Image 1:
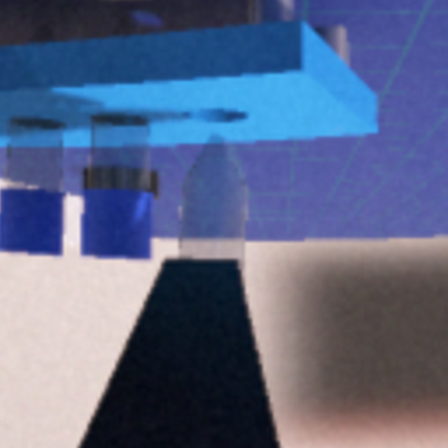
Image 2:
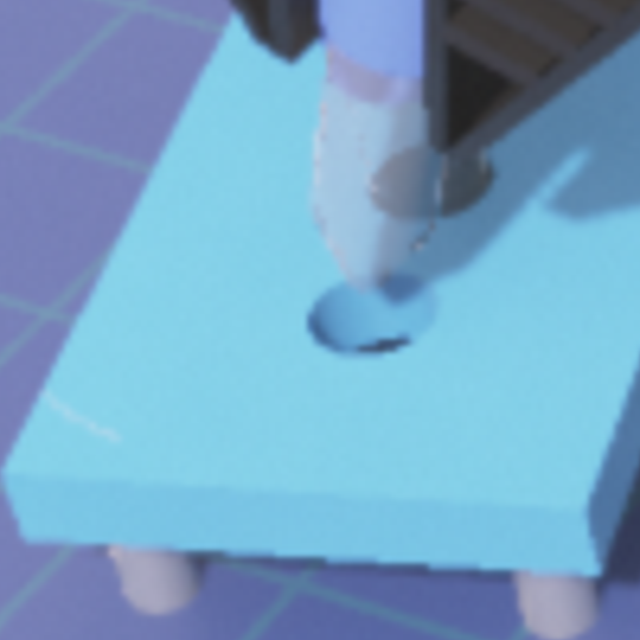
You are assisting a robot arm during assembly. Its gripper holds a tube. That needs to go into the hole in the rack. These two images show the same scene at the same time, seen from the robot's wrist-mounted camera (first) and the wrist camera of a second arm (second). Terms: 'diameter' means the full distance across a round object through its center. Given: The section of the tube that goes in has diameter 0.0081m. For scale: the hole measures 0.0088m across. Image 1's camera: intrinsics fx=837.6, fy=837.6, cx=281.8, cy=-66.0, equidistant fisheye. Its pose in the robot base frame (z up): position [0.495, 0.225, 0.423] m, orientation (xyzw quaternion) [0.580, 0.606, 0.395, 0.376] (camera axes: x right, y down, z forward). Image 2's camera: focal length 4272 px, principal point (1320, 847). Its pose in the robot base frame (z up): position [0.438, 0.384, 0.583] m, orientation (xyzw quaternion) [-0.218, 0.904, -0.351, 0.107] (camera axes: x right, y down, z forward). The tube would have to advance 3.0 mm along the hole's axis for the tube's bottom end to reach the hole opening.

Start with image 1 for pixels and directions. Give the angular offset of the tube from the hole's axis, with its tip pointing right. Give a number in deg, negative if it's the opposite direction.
2
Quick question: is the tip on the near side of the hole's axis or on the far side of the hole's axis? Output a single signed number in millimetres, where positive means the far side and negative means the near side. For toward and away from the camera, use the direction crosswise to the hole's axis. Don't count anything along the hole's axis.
0
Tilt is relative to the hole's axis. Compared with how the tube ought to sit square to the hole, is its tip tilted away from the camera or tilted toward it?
Away from the camera
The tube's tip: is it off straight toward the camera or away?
Away, by 20°.
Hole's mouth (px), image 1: (215, 115)
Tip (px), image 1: (217, 138)
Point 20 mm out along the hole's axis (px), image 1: (213, 266)
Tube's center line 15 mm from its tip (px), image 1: (212, 242)
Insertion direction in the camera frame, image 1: [0.00, -0.91, 0.41]
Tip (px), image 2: (363, 281)
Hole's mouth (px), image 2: (373, 313)
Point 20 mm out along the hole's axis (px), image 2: (309, 70)
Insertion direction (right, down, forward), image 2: [0.04, 0.68, 0.73]
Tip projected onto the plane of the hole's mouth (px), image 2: (373, 316)
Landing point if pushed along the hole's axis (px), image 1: (217, 115)
